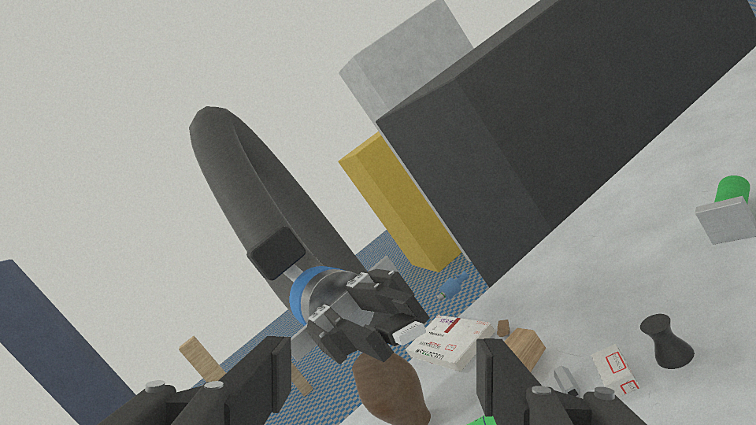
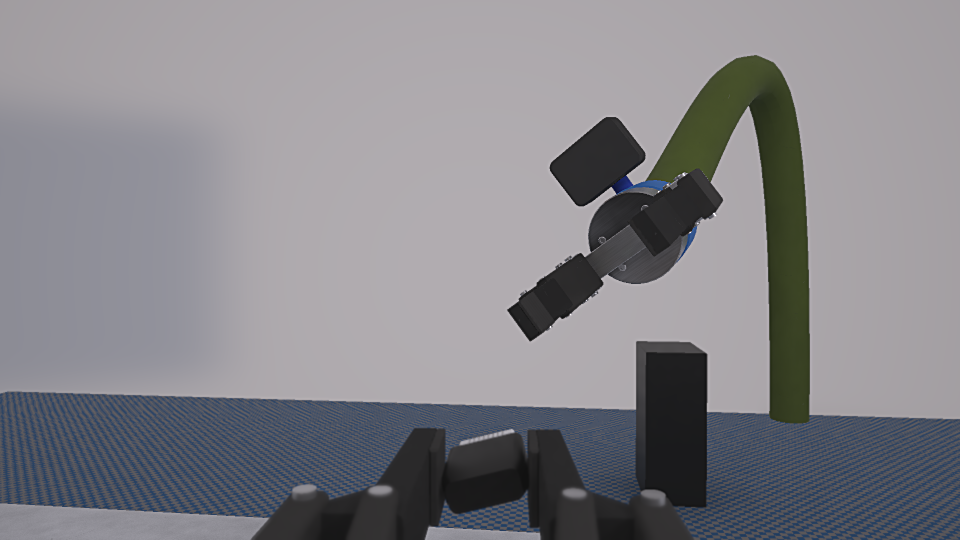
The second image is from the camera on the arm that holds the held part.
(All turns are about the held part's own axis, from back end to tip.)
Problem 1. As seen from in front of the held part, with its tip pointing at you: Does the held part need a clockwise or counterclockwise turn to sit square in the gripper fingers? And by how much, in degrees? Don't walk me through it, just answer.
Counterclockwise, 14°
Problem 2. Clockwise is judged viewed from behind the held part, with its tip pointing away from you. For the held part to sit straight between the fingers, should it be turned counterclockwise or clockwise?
Clockwise
